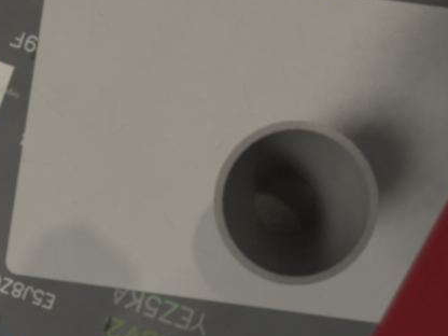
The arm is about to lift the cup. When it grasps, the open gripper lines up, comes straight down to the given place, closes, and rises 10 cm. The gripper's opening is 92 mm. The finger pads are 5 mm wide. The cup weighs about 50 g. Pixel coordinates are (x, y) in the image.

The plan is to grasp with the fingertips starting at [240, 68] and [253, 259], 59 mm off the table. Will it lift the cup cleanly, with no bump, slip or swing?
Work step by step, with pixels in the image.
Way in: a finger hits the cup at [257, 271].
Answer: No.
